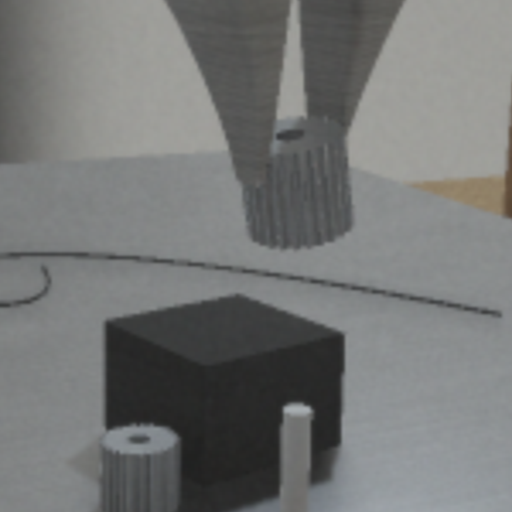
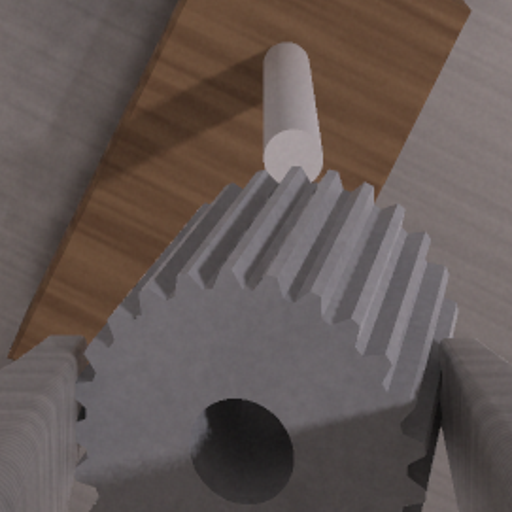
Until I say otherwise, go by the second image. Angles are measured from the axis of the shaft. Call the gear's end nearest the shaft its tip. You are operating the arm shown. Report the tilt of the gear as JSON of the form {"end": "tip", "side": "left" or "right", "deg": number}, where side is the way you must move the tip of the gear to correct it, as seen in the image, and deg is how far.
{"end": "tip", "side": "left", "deg": 13.4}
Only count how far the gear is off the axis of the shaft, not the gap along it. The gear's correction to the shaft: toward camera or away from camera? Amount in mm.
Away from camera, 0.8 mm.
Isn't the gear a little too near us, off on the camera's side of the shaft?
Yes
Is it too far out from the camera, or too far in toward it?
Too far in toward the camera, 0.8 mm.
